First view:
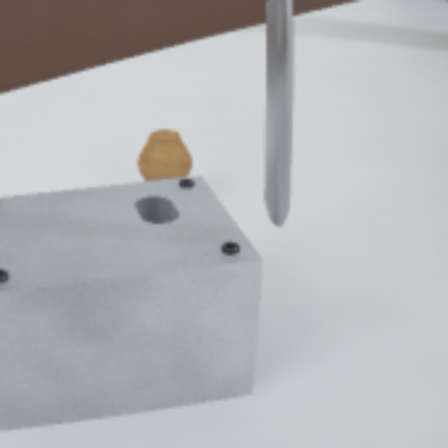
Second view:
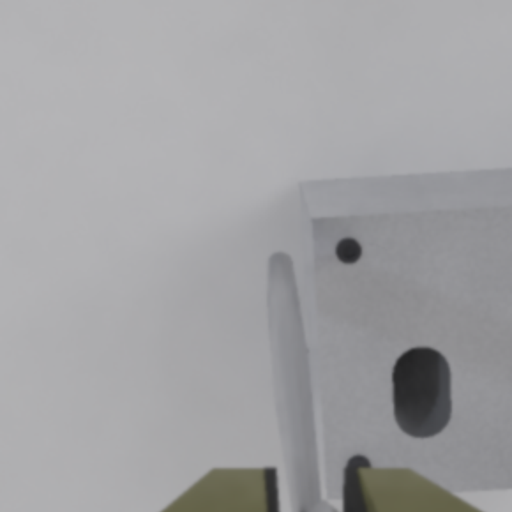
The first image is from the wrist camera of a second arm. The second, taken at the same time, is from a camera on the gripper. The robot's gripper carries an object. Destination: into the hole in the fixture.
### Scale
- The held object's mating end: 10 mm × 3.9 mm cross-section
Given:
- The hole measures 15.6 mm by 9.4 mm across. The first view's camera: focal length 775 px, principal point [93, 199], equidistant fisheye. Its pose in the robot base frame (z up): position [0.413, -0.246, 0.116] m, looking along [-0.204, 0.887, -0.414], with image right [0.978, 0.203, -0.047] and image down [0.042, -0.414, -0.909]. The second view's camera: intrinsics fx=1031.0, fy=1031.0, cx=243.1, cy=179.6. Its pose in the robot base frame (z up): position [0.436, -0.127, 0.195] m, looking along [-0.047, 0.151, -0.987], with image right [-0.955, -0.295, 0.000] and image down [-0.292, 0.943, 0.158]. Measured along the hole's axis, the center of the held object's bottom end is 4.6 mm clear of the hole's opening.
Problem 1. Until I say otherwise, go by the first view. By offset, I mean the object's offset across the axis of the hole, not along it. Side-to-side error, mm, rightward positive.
27.7 mm
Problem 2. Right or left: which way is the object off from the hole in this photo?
It's off to the right.
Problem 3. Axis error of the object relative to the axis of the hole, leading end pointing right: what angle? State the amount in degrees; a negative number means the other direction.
+1
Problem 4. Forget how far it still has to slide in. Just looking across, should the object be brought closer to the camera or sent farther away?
farther away
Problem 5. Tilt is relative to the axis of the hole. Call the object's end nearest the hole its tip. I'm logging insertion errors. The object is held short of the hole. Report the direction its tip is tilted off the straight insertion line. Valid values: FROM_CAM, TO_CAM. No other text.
TO_CAM
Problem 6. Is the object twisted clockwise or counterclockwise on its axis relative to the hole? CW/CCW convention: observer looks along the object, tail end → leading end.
clockwise
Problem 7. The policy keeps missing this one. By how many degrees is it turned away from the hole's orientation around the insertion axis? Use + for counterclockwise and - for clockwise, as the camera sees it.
-4°
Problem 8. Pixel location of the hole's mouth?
[156, 209]
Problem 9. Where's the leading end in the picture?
[276, 220]
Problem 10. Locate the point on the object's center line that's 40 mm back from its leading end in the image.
[279, 40]
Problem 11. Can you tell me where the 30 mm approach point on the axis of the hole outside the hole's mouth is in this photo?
[154, 90]
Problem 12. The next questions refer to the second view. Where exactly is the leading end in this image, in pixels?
[278, 275]
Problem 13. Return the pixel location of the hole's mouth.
[422, 392]
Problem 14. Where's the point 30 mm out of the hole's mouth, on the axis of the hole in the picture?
[460, 474]
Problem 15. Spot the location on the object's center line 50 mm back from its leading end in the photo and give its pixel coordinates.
[296, 417]
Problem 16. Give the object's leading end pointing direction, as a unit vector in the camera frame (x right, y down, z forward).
[0.00, -0.21, 0.98]
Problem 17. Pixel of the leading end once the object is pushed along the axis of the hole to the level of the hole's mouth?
[277, 268]
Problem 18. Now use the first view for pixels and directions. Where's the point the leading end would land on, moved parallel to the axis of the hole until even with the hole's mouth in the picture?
[275, 239]
